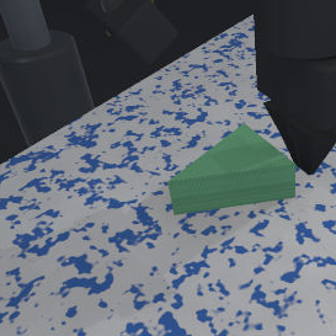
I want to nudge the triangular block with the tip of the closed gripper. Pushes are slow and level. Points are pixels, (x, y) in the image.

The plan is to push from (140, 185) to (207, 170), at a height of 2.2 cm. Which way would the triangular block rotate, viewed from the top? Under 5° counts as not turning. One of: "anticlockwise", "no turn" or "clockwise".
anticlockwise
